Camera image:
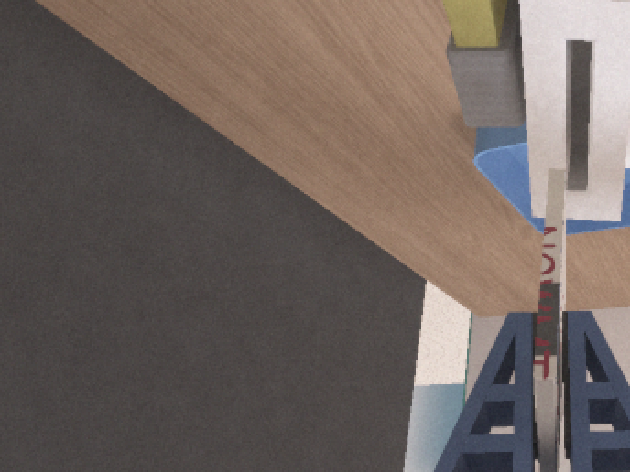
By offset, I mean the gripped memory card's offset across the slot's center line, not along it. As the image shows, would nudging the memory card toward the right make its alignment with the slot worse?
No

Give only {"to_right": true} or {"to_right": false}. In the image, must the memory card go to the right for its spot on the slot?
{"to_right": true}

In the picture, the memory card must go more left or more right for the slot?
More right

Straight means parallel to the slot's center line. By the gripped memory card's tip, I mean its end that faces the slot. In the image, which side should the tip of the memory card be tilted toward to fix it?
Right

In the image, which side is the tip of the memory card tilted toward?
Left

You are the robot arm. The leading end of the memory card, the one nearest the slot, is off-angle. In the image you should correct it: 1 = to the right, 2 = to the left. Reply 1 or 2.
1

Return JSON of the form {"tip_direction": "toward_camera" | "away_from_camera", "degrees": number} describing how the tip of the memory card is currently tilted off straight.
{"tip_direction": "away_from_camera", "degrees": 2}

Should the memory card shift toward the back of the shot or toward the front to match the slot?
Toward the front

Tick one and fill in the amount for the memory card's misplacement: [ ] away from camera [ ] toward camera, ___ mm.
Away from camera, 10.0 mm
